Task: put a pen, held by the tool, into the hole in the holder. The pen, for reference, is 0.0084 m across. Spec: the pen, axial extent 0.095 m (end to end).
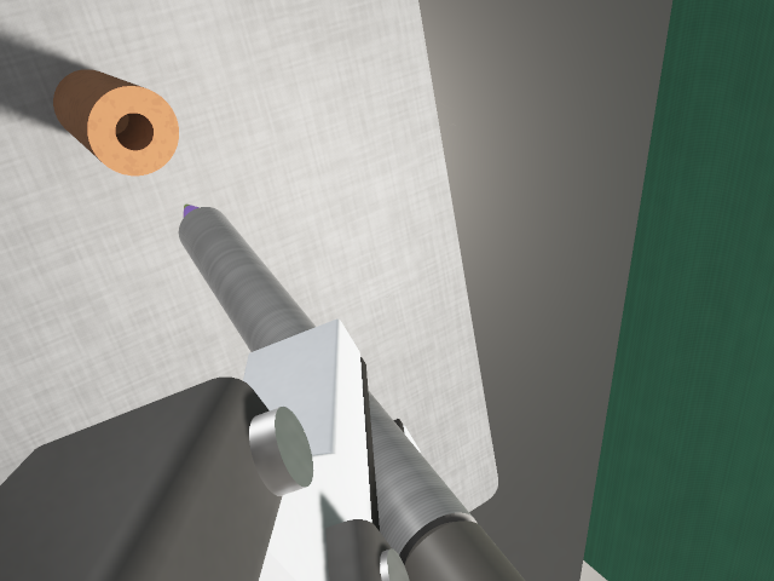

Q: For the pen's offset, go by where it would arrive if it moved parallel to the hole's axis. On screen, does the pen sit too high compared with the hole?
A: No

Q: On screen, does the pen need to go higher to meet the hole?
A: Yes

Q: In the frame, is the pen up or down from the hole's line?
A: It's down from the line in the frame.

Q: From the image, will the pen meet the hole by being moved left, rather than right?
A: No

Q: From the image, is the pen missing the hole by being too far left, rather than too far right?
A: Yes

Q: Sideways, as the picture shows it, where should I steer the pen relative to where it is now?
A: Further right

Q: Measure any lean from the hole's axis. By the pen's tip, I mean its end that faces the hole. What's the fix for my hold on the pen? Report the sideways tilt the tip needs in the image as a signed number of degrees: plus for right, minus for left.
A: -2.2°

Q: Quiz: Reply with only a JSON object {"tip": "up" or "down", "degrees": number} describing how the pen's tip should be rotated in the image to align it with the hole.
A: {"tip": "down", "degrees": 7.4}
